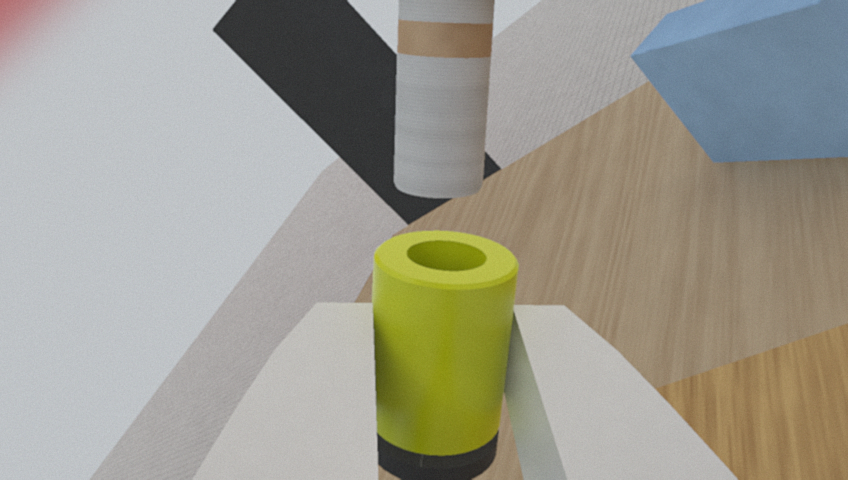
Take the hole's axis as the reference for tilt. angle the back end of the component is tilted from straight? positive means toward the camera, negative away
-2°
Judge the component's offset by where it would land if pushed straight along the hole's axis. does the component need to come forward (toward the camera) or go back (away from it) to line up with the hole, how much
back, 5 mm
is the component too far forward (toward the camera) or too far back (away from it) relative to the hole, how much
too far forward, 5 mm
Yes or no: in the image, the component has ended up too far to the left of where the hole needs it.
Yes
